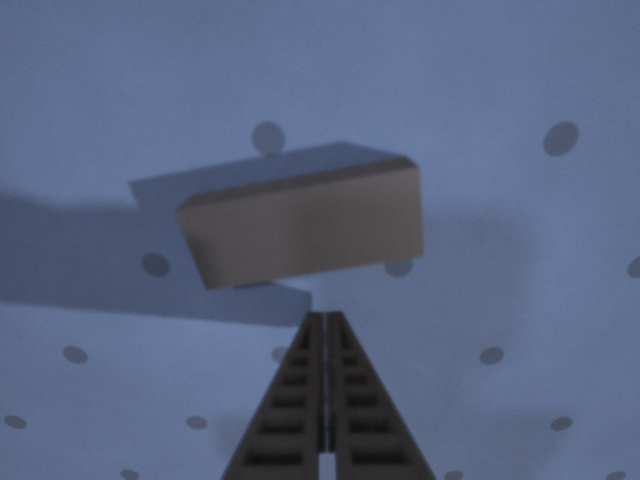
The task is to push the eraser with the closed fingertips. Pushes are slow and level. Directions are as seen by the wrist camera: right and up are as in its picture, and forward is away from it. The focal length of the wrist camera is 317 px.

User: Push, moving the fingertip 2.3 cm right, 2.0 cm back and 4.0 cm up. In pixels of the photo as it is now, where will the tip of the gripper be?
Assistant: [437, 164]

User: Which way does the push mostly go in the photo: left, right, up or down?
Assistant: up

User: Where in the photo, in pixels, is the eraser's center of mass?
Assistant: [304, 224]

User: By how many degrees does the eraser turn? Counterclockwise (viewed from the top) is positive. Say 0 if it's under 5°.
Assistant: 36
